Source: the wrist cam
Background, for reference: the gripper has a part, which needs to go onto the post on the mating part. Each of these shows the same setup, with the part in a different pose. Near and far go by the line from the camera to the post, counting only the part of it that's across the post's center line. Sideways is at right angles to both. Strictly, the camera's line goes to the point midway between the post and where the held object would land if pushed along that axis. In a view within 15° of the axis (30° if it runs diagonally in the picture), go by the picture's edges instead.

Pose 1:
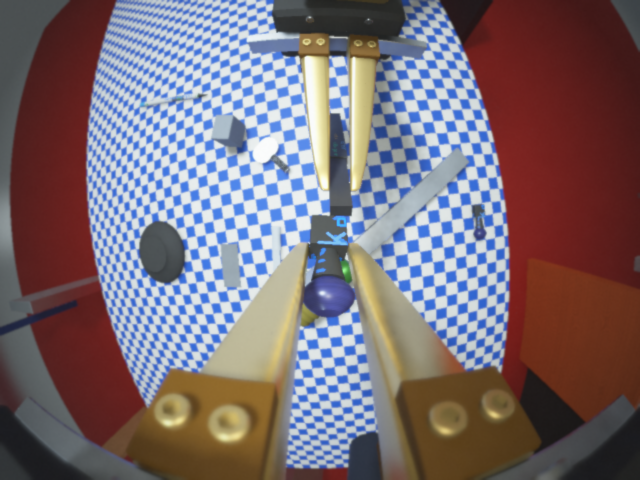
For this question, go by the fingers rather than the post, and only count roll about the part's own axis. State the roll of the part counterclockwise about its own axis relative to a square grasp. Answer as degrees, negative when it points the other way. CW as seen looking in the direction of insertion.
-5
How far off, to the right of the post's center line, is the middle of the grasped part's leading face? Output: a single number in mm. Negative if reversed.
-6.6
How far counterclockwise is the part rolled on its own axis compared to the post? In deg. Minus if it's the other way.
-5
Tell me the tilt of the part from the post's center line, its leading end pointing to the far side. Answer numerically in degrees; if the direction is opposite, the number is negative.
-4
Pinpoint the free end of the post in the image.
(341, 211)
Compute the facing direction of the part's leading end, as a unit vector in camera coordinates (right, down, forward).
[0.01, -0.77, 0.64]
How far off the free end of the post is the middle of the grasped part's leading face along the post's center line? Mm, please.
8.9 mm

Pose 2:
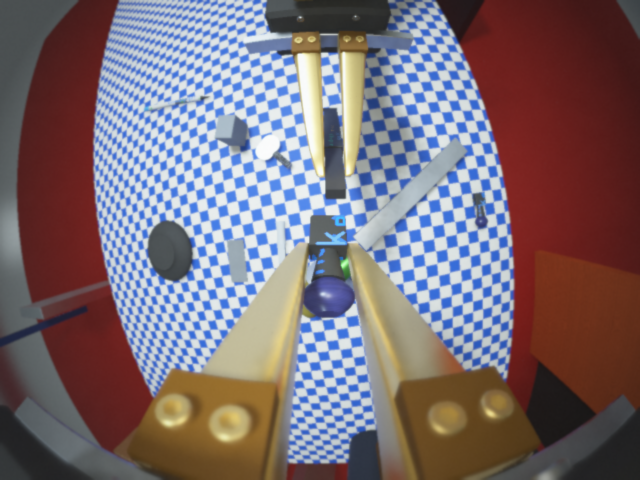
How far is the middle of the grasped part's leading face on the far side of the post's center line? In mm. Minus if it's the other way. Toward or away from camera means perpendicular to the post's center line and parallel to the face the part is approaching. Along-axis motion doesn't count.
+1.3
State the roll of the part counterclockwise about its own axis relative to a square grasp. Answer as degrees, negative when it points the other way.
+1
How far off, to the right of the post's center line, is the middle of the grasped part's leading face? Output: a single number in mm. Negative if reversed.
-4.4
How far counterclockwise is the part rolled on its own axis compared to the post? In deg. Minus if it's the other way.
-1
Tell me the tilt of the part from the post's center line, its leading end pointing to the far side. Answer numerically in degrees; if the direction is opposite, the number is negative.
-6
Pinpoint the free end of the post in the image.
(335, 194)
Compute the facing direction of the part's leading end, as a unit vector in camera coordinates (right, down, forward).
[0.01, -0.79, 0.62]
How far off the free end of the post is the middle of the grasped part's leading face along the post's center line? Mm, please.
20.3 mm

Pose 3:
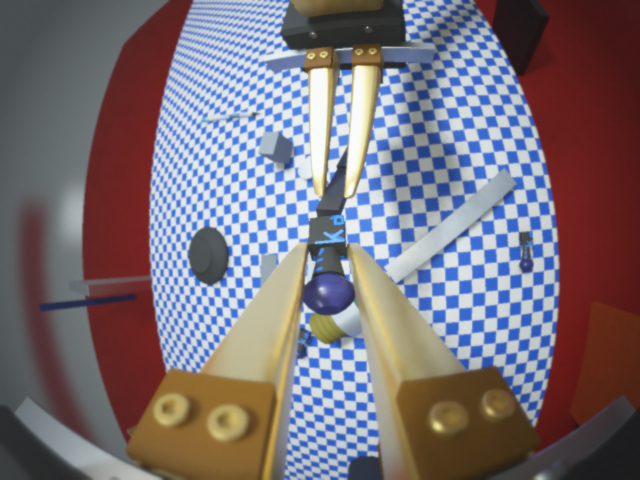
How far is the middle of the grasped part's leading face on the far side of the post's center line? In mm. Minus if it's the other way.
+0.5
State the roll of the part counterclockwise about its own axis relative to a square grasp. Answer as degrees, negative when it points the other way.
+8
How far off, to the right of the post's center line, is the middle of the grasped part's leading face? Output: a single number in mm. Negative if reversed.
+2.0
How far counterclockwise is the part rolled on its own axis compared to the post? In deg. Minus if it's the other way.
0
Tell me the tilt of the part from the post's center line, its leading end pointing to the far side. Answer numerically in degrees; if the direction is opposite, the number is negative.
0
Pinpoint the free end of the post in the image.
(327, 215)
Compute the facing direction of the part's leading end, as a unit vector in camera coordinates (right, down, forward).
[0.01, -0.72, 0.69]
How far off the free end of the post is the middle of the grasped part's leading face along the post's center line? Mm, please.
5.9 mm

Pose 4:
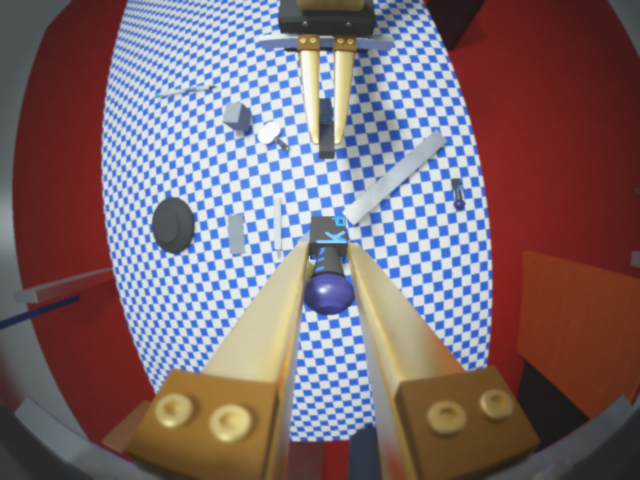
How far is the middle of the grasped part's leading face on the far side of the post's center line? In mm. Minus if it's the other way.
0.0
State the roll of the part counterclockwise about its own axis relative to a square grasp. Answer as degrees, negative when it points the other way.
0
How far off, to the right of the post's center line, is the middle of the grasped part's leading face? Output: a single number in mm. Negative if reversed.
0.0
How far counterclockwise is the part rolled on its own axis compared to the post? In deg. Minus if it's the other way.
0
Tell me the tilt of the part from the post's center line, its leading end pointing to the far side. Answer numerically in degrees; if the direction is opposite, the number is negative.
0
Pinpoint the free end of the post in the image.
(326, 155)
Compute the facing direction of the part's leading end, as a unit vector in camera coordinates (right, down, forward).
[0.01, -0.72, 0.69]
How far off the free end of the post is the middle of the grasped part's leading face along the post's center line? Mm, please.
69.8 mm

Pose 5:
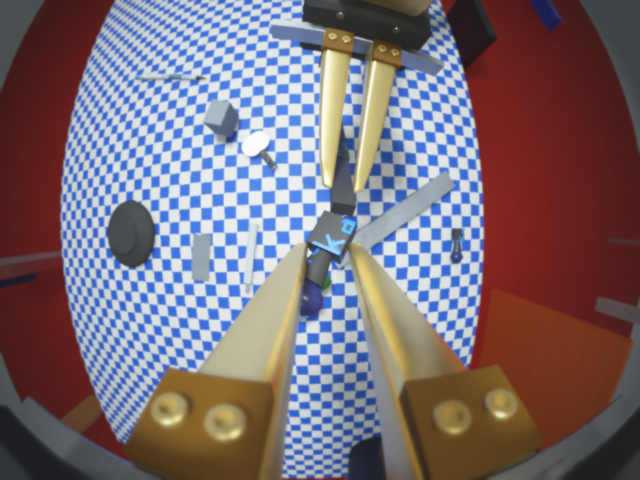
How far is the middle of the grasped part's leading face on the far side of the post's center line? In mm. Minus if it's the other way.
+1.1
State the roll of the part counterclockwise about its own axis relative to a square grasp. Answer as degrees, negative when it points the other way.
+5
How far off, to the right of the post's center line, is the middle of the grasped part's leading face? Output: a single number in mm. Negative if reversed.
-1.7
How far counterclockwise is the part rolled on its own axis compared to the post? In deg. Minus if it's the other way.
+11
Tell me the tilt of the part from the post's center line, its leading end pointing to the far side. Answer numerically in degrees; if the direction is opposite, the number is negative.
-19
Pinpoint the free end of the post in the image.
(343, 209)
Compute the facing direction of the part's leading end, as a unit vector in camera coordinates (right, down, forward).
[0.46, -0.82, 0.34]
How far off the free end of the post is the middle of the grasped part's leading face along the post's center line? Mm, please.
7.6 mm

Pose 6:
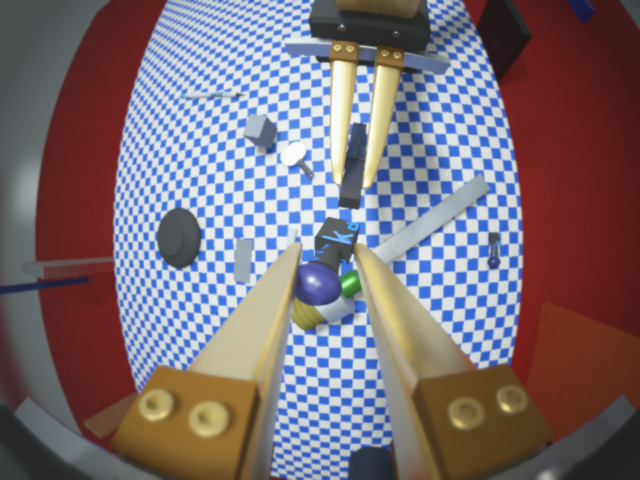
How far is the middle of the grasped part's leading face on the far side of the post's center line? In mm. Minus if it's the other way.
+5.0
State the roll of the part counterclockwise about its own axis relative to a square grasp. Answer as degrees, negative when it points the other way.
-2
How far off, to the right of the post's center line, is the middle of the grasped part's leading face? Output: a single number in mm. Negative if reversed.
-1.3
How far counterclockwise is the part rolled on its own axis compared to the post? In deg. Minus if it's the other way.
+1
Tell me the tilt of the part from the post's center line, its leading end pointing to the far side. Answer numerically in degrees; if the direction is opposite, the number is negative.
+4
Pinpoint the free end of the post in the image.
(349, 203)
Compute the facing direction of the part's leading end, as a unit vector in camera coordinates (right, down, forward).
[0.33, -0.56, 0.76]
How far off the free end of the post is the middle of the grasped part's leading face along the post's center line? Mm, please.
15.2 mm

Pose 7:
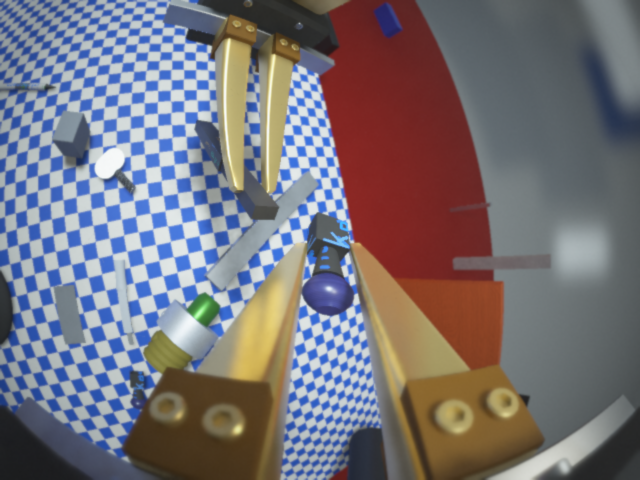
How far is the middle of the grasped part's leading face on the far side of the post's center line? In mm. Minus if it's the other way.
+26.5
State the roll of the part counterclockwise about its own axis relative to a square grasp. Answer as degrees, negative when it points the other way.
-24
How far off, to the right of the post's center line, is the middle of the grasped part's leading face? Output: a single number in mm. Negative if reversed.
+16.9
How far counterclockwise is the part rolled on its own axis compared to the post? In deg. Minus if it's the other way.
+3
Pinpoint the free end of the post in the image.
(265, 213)
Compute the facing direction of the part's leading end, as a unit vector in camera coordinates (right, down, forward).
[0.01, -0.72, 0.69]
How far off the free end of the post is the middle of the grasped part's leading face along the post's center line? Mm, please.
5.1 mm

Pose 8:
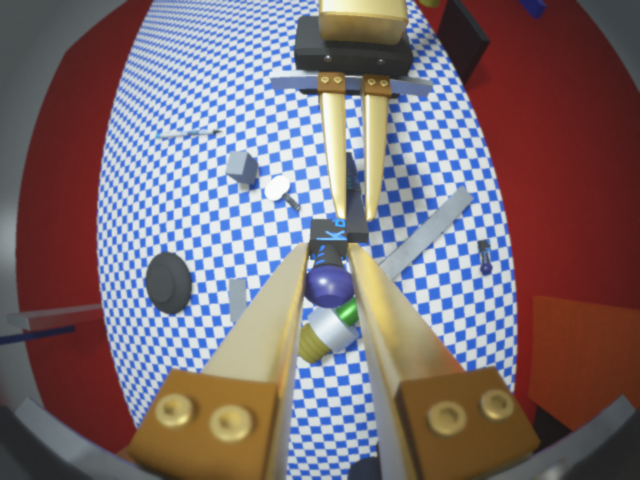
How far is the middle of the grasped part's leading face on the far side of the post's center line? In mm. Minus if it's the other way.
-10.1
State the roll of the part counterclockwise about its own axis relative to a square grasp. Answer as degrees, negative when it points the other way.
0
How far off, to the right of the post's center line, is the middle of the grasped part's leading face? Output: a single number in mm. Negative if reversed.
-14.4
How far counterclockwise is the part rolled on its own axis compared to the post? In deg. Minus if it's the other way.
0
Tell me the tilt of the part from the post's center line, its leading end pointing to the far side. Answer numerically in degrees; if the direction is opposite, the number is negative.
0
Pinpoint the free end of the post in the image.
(357, 237)
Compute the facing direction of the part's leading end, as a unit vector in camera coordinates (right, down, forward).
[0.01, -0.59, 0.81]
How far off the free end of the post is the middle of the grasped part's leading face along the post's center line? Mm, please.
4.7 mm
